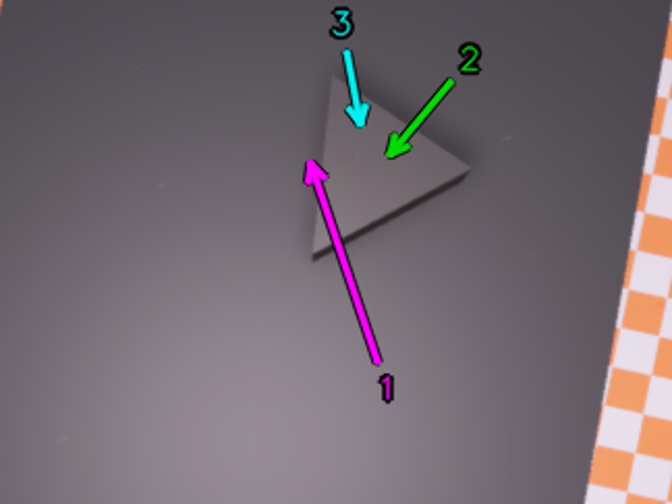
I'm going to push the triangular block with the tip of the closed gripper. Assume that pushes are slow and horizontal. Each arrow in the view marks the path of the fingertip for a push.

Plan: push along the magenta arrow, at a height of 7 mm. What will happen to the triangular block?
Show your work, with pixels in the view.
The push goes from (377, 361) to (310, 163).
In the view, it goes mostly up.
The center of mass is at (370, 173). Projected to the push's height, it's at (368, 177).
The push's line passes left of the center of mass.
Pushing up, left of the center of mass, turns it clockwise.
Answer: It slides, and turns clockwise by about 75° (seen from above).
